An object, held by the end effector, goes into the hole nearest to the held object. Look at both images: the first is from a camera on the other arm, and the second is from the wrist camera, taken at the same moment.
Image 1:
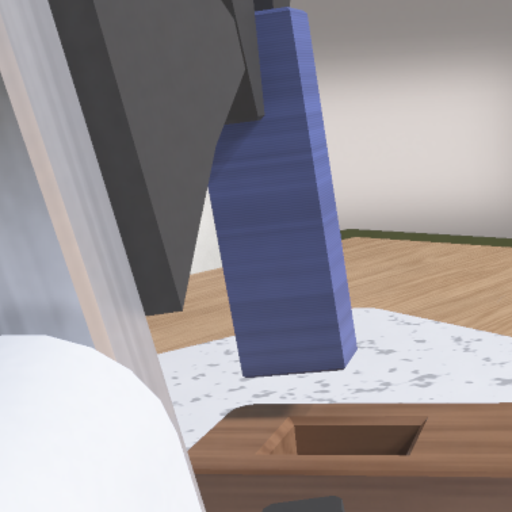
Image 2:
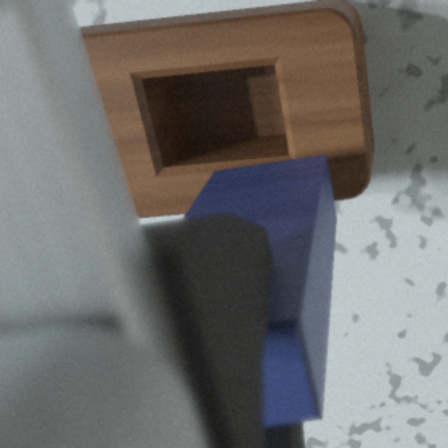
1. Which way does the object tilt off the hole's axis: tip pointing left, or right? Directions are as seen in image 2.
left
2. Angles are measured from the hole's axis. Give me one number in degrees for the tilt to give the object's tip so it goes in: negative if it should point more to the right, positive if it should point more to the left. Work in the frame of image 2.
-3°
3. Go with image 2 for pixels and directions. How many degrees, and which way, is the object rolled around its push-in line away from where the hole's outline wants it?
2° counterclockwise.
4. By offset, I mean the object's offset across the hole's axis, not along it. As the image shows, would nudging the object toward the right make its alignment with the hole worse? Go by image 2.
Yes
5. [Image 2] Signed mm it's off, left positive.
-16.2 mm
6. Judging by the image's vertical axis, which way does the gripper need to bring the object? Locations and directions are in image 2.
Up
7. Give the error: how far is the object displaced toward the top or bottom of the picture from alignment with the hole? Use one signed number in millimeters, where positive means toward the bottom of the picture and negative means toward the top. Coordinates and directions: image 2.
+14.7 mm
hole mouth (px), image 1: (345, 434)
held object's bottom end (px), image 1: (301, 365)
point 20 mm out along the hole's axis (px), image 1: (337, 355)
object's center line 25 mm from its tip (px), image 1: (286, 271)
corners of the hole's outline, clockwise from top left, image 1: (293, 418), (420, 418), (403, 452), (264, 451)
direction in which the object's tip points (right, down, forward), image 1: [0.13, 0.96, 0.25]
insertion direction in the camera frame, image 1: [0.07, 0.97, 0.24]
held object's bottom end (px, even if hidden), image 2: (276, 193)
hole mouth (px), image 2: (215, 119)
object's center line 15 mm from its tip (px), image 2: (270, 213)
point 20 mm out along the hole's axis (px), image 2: (194, 140)
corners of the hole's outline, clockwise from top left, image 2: (138, 79), (273, 65), (288, 157), (161, 169)
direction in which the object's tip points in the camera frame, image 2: [-0.02, -0.45, 0.89]
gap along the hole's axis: 12.6 mm
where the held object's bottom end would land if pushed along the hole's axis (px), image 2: (284, 178)
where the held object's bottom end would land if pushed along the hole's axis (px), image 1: (306, 411)
